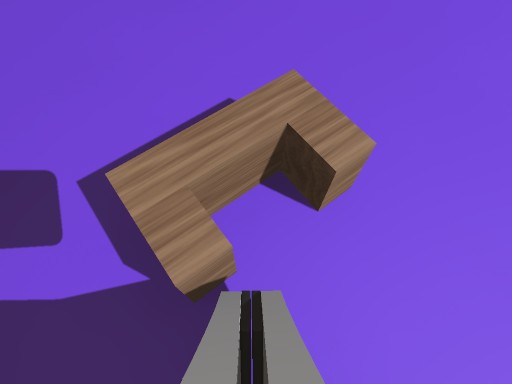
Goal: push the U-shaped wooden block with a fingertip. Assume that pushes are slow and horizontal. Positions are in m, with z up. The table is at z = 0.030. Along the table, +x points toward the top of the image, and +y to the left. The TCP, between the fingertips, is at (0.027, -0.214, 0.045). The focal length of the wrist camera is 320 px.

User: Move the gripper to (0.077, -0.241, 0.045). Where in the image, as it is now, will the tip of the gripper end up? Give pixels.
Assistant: (332, 161)

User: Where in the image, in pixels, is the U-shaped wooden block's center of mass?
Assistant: (239, 174)

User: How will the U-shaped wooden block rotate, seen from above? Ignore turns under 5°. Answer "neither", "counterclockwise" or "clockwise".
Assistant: counterclockwise

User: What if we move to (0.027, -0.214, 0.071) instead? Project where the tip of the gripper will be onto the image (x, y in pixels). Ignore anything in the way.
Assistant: (251, 302)

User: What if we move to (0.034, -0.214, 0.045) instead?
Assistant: (251, 292)

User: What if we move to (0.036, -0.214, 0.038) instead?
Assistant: (251, 289)

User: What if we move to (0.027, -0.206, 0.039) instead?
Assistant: (225, 318)

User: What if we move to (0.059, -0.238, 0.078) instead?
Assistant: (357, 151)
